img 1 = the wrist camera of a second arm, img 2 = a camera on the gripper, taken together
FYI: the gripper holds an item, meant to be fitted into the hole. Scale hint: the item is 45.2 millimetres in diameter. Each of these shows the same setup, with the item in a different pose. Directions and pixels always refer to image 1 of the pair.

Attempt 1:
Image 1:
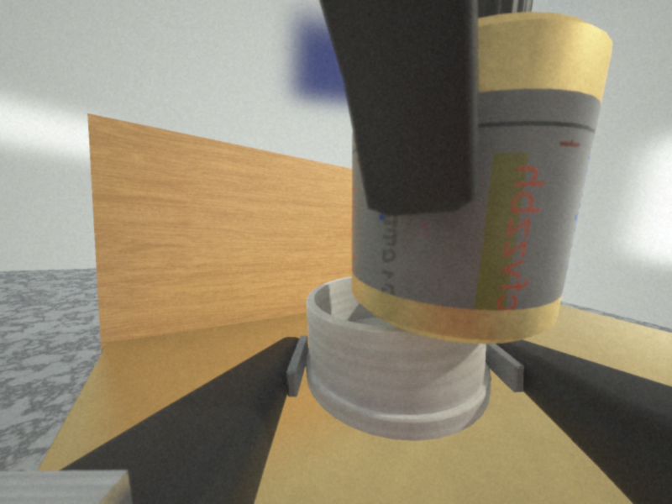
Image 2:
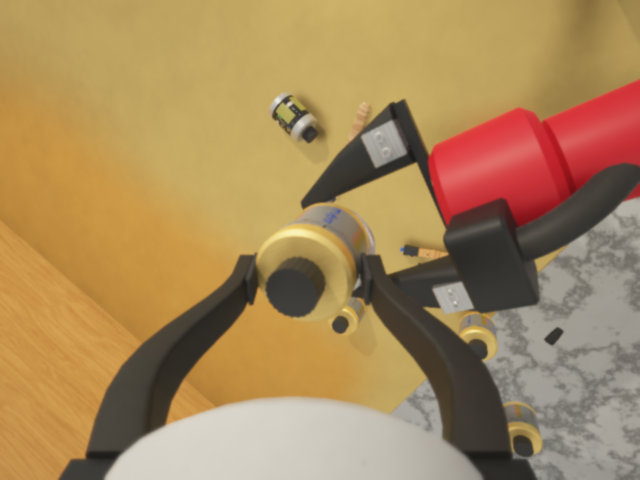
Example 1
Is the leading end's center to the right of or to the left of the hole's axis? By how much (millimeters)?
13.2 mm right
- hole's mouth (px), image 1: (389, 293)
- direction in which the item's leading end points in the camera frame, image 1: [0.01, 0.98, 0.22]

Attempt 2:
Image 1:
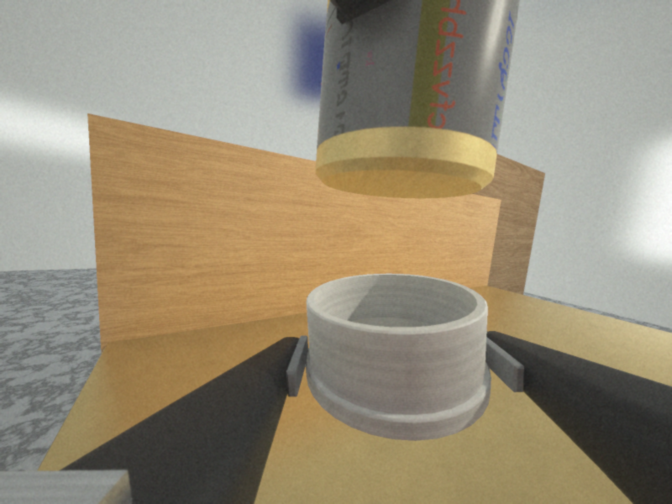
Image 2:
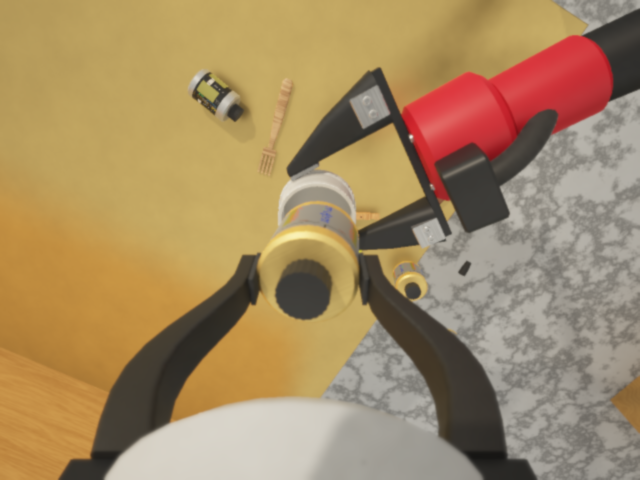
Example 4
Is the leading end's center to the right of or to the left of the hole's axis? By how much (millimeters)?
2.1 mm right
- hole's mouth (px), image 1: (389, 293)
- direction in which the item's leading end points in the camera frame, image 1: [-0.08, 0.99, 0.10]

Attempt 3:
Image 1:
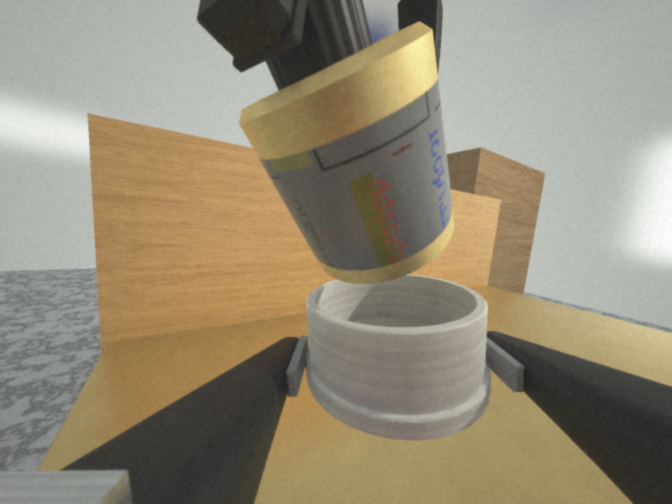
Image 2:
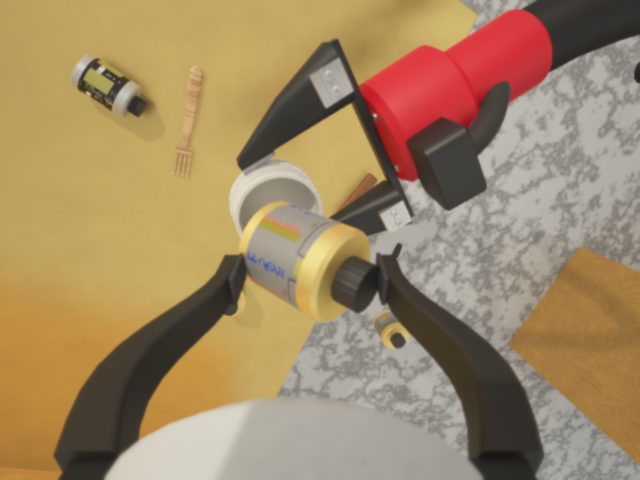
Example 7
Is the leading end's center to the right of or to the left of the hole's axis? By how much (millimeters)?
2.5 mm left
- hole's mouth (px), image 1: (389, 293)
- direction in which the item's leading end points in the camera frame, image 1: [0.37, 0.73, 0.57]

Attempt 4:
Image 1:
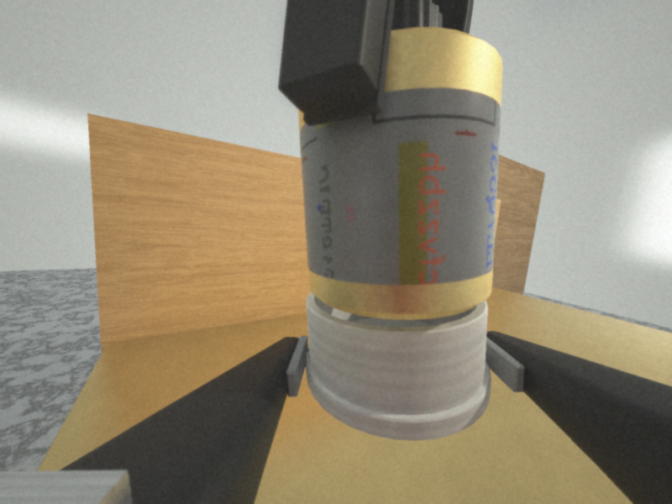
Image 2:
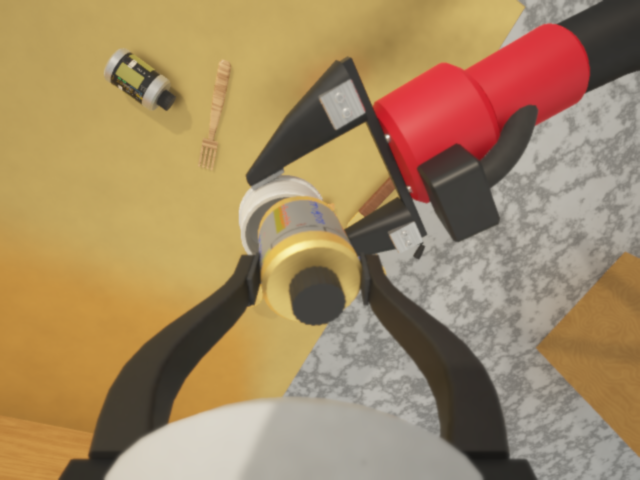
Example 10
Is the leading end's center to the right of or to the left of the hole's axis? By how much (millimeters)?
0.9 mm right
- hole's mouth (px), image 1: (389, 293)
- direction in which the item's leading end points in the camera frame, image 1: [0.05, 0.99, 0.15]
